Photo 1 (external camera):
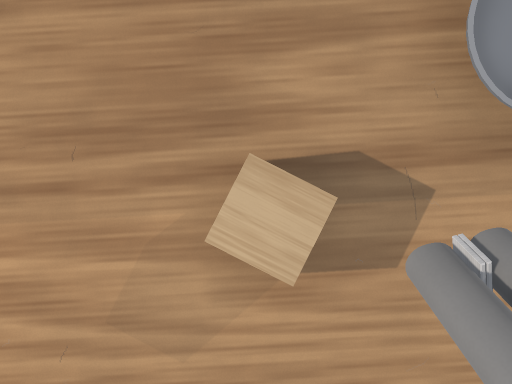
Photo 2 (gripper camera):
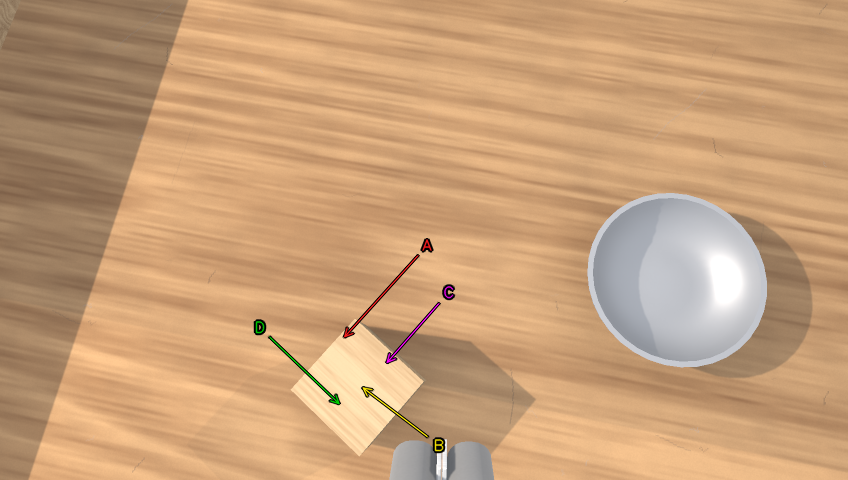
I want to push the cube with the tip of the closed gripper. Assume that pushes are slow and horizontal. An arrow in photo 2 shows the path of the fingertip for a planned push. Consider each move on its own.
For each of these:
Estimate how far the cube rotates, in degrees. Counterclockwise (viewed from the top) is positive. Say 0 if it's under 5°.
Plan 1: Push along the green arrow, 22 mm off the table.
57
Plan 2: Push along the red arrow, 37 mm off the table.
31
